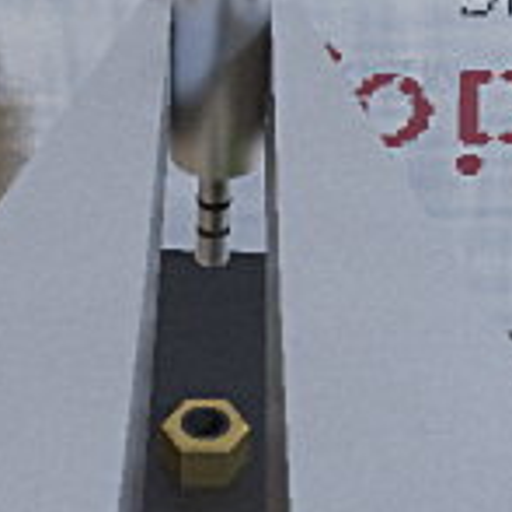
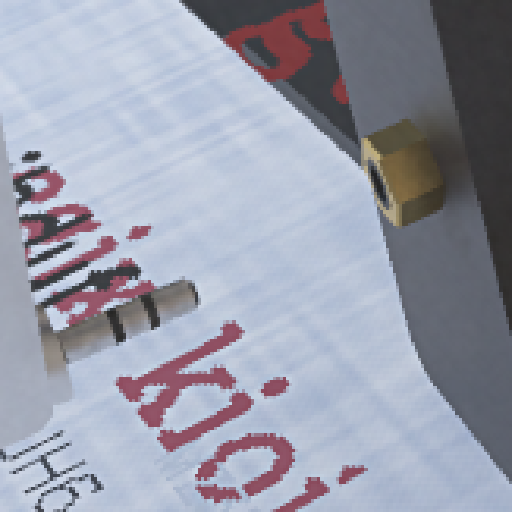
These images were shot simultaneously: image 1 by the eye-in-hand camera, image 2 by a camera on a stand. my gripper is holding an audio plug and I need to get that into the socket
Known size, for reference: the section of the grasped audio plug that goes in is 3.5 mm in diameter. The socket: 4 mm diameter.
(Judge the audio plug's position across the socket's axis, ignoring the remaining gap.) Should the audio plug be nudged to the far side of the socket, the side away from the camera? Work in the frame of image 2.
No
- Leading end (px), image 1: (211, 260)
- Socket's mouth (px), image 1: (205, 423)
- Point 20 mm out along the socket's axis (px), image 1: (210, 278)
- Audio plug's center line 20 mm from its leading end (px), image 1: (218, 103)
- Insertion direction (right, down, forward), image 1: [-0.05, 0.86, 0.51]
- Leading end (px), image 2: (195, 291)
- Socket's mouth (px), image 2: (378, 184)
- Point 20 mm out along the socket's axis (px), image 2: (192, 268)
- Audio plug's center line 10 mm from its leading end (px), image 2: (96, 333)
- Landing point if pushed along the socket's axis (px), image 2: (383, 205)
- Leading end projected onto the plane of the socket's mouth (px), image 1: (206, 407)
